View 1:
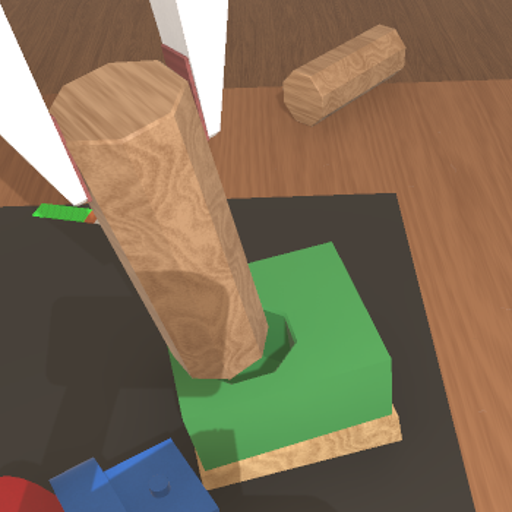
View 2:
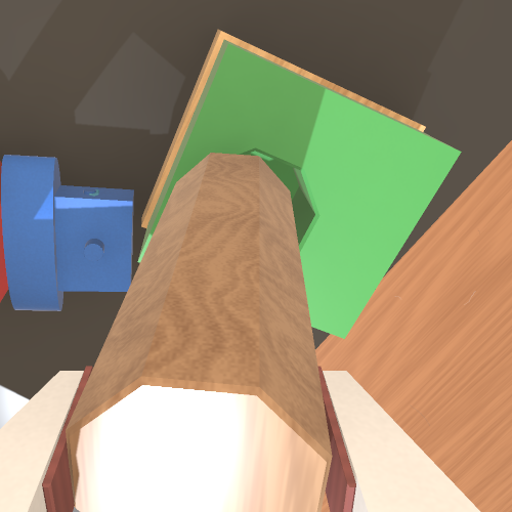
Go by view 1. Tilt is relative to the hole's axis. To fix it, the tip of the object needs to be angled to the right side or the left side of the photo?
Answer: It needs to be angled to the left side.
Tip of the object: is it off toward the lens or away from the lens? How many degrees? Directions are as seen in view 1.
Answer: Away from the lens, 4°
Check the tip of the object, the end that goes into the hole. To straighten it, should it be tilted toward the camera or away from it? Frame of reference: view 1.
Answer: Toward the camera
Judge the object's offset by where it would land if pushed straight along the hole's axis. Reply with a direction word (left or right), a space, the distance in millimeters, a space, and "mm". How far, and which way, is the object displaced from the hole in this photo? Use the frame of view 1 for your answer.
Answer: left 6.9 mm
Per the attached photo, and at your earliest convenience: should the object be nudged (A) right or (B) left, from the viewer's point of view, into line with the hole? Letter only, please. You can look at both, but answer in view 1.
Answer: A
